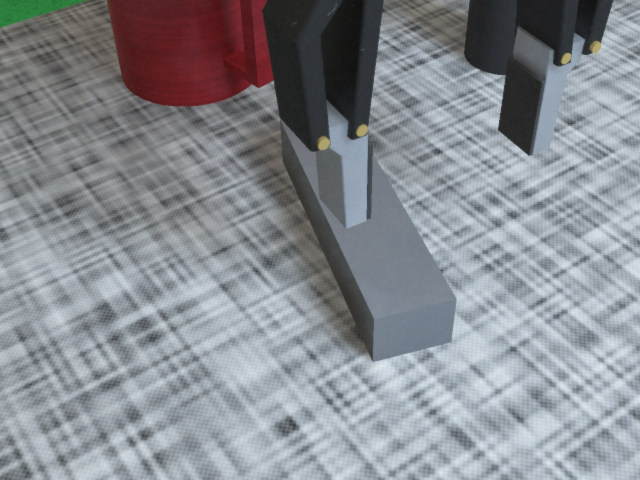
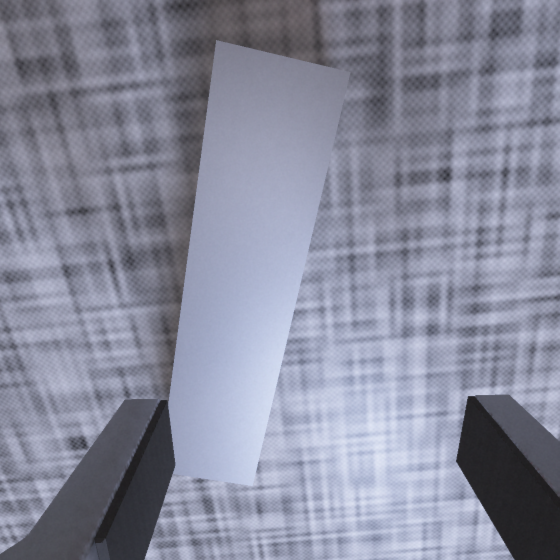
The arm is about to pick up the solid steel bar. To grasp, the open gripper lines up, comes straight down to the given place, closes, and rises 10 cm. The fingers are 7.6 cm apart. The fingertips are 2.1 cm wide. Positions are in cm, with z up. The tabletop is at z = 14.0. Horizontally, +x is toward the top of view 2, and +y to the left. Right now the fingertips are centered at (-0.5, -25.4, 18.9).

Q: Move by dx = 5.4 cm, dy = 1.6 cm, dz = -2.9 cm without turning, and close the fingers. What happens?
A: It swings in the fingers, since they grip too far from its center of mass.

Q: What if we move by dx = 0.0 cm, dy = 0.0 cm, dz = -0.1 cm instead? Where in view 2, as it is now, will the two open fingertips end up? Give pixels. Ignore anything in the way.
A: (172, 430) and (459, 427)

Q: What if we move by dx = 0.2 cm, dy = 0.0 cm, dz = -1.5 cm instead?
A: (185, 389) and (437, 386)

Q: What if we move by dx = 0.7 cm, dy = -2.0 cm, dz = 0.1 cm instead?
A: (246, 415) and (545, 411)

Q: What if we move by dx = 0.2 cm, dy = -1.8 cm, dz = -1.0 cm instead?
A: (243, 404) and (507, 400)
